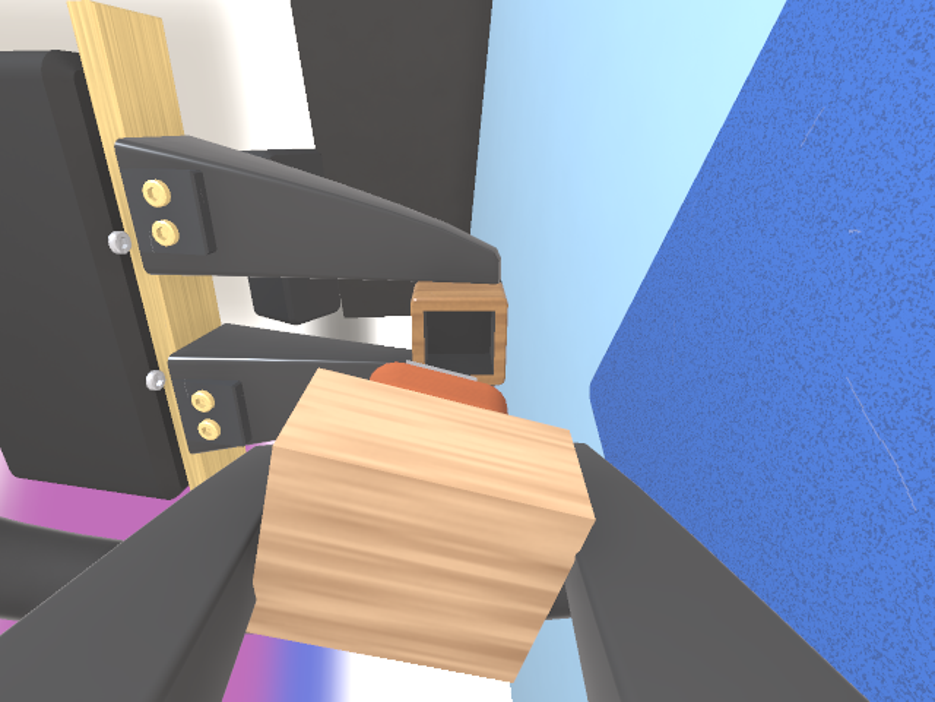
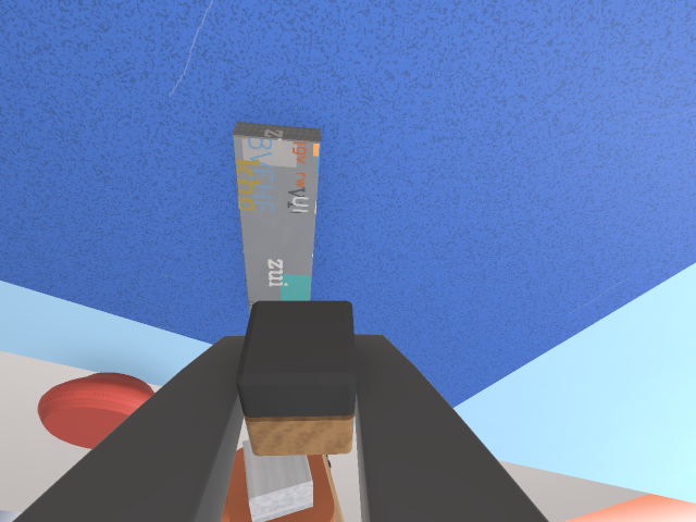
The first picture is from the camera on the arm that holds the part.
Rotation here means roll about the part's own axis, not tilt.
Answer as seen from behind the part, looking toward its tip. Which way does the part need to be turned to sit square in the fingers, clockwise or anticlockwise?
anticlockwise
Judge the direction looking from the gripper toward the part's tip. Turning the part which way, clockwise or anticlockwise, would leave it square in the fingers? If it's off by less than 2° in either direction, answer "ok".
anticlockwise
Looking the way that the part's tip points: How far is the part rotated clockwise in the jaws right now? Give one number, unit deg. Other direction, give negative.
15
